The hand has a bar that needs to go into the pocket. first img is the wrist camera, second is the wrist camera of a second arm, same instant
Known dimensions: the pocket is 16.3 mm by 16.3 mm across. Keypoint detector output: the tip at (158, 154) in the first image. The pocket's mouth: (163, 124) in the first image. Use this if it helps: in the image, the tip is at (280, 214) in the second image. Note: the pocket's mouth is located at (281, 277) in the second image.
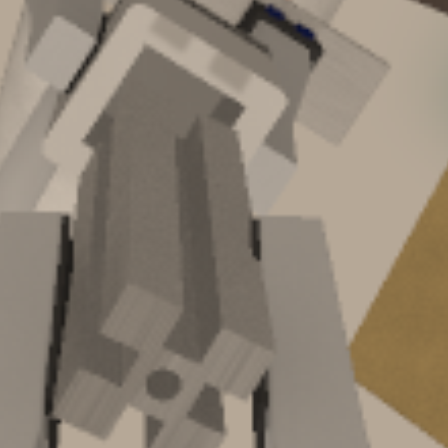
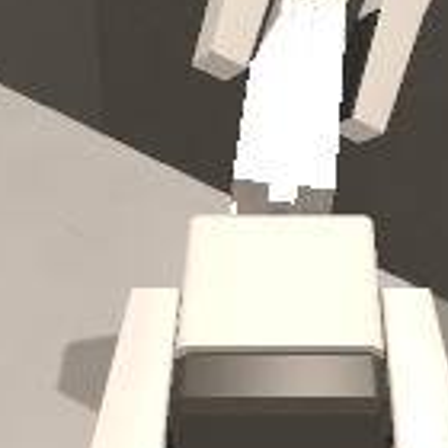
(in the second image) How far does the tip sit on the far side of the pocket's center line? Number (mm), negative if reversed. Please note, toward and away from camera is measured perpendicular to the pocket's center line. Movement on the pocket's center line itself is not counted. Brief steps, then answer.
The second image: tip at (280, 214), pocket at (281, 277)
The first image: tip at (158, 154), pocket at (163, 124)
Let g be the gap along the axis, d the offset away from the second image's camera, and s the offset to the right in the second image
s ≈ -0.2 mm
In the second image it looks 9.2 mm out along the axis: 0.77 g - 0.64 d = 9.2
In the first image it looks 3.7 mm out along the axis: 0.27 g - 0.83 d + 0.49 s = 3.7
Solving: g = 11.2 mm, d = -0.9 mm
Answer: -0.9

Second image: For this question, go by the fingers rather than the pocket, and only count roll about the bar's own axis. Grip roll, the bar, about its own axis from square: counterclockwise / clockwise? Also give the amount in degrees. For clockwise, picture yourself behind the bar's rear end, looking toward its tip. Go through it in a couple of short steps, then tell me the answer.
Across its tip, its midline runs from (231, 209) to (329, 220)
Square in the fingers, that would run from (237, 195) to (321, 233)
So it's rolled about 27° clockwise
Answer: Clockwise, 27 degrees

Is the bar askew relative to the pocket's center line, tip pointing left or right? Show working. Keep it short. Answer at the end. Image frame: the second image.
Tip at (280, 214)
30 mm back along its center line: (295, 77)
If it were straight, that would be at (281, 89)
The difference has a component of 14.2 px right
At about 5.71 px/mm, that's 14.2 / 5.71 = 2.5 mm
Its rear end leans asin(2.5 / 30) = 5° that way, so its tip points left
Answer: Left

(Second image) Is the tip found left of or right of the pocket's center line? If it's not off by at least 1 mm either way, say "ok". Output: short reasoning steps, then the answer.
Tip at (280, 214), pocket at (281, 277)
Gap along the axis ≈ 11.2 mm
Pushed straight in, it lands at (279, 272)
Its miss has a component of 1.3 px left
Scale that way ≈ 6.98 px/mm
Offset = 1.3 / 6.98 = 0.2 mm
Answer: ok

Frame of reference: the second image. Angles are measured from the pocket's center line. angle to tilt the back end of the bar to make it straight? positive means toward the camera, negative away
-6°

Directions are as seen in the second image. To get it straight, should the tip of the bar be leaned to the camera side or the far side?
Lean it 6° to the camera side.
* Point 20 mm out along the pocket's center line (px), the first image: (162, 170)
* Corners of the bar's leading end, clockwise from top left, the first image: (133, 79), (237, 131), (182, 227), (79, 177)
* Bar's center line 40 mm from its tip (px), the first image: (162, 326)
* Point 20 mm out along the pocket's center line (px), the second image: (281, 178)
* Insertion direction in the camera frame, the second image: [0.00, 0.59, -0.81]
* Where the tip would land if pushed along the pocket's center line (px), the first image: (159, 129)
